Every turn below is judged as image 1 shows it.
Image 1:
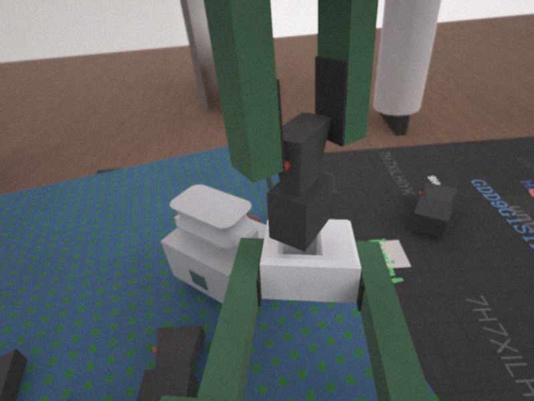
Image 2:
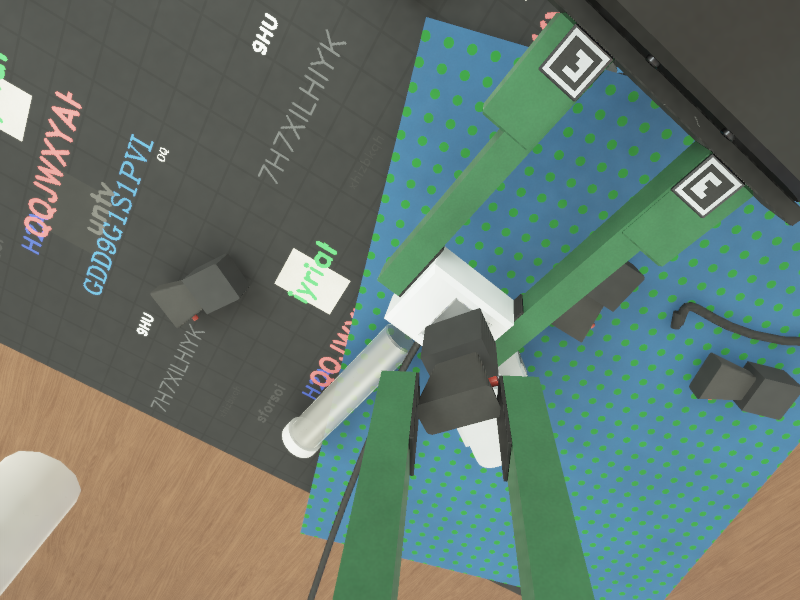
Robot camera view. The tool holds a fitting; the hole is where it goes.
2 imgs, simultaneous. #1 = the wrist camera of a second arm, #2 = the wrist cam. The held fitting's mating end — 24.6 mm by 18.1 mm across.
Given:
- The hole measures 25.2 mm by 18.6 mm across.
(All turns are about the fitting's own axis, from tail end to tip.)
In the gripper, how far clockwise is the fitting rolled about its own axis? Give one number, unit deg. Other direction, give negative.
-24

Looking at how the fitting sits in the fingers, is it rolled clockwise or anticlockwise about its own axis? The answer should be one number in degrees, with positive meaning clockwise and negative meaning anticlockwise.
-24
